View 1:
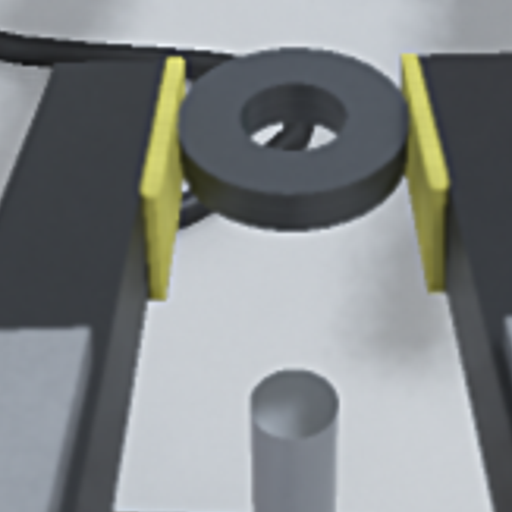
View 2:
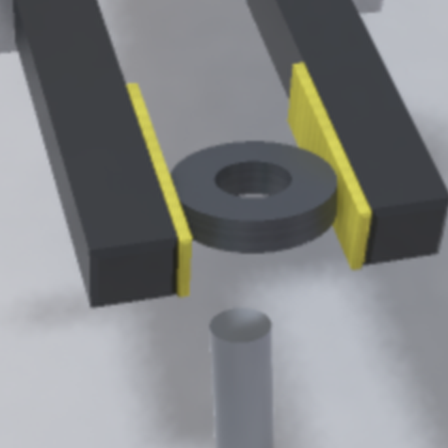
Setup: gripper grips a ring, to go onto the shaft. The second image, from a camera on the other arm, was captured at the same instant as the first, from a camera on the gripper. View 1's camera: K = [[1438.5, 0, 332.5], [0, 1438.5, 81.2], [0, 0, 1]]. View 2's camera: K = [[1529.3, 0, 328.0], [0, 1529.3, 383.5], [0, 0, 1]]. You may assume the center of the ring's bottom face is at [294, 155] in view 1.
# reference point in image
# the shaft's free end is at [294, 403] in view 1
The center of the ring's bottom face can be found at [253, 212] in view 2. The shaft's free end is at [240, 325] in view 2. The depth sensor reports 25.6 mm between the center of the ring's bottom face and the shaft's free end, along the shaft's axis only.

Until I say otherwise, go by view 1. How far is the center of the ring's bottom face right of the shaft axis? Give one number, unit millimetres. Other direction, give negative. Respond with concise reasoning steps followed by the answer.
Lower end at [294, 155], shaft at [294, 403]
Gap along the axis ≈ 25.6 mm
Pushed straight on, it lands at [294, 330]
Its miss has a component of 0.9 px right
Scale that way ≈ 9.16 px/mm
Offset = 0.9 / 9.16 = 0.1 mm
So: 0.1
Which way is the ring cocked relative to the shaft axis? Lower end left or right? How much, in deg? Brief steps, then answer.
Lower end at [294, 155]
10 mm back along its center line: [292, 77]
If it were straight, that would be at [294, 77]
The difference has a component of 1.6 px left
At about 10.29 px/mm, that's 1.6 / 10.29 = 0.2 mm
Its top leans asin(0.2 / 10) = 1° that way, so its lower end points right
So: right, 1 degree
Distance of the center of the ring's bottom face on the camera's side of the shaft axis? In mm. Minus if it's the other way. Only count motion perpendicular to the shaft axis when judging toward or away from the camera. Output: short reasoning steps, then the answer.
View 1: lower end at [294, 155], shaft at [294, 403]
View 2: lower end at [253, 212], shaft at [240, 325]
Let g be the gap along the axis, d the offset away from view 1's camera, and s the offset to the right in view 1
s ≈ 0.1 mm
In view 1 it looks 24.5 mm out along the axis: 0.65 g + 0.76 d = 24.5
In view 2 it looks 15.6 mm out along the axis: 0.83 g - 0.54 d - 0.13 s = 15.6
Solving: g = 25.6 mm, d = 10.4 mm
So: -10.4
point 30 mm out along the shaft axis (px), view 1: [293, 191]
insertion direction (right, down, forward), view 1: [-0.01, 0.80, 0.60]
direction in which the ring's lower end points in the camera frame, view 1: [0.00, 0.79, 0.61]
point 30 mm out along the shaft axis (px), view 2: [234, 150]
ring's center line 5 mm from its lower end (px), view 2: [253, 180]
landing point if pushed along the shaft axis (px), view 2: [257, 362]
